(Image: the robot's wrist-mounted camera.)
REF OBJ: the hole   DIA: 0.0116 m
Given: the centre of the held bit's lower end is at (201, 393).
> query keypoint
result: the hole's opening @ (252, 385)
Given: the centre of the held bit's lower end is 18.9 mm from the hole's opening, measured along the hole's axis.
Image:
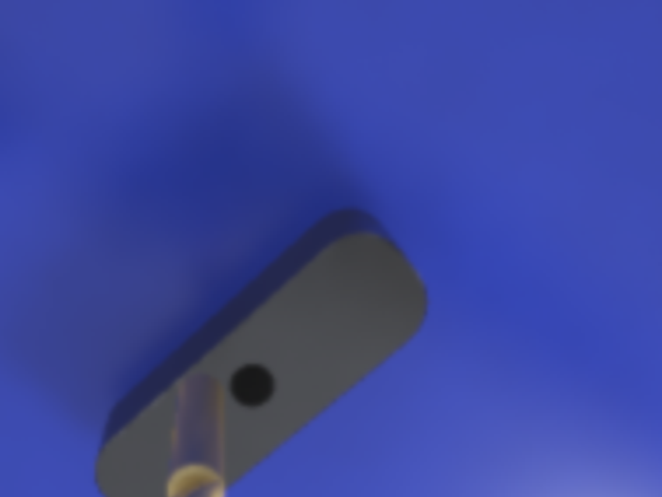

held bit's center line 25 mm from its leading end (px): (198, 437)
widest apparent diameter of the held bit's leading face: 36 px
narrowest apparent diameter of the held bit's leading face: 34 px
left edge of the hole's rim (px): (229, 385)
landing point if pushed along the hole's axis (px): (202, 365)
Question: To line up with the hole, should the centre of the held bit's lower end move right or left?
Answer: right
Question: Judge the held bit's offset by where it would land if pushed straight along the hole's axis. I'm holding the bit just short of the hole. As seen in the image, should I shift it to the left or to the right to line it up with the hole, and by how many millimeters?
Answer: To the right, 12 mm
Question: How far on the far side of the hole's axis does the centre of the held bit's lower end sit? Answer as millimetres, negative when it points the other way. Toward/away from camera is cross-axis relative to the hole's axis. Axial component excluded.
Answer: -5
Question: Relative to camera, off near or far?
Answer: Near
